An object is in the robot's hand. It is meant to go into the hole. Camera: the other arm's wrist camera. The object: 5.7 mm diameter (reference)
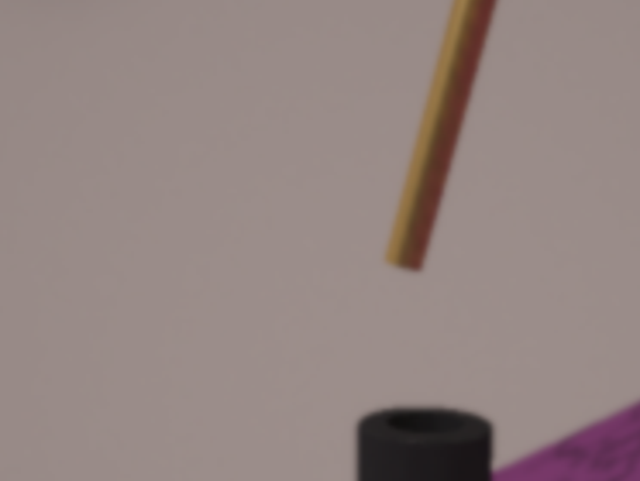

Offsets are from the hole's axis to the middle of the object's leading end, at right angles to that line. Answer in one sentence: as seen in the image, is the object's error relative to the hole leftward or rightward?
Its error is leftward.
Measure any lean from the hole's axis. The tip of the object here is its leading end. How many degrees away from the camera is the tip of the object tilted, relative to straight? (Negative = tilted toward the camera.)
6°
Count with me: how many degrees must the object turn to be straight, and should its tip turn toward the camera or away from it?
6 degrees, toward the camera.
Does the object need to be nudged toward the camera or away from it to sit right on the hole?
Toward it
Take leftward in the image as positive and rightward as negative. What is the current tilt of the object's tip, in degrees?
14°
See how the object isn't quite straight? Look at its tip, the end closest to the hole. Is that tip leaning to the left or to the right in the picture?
Left
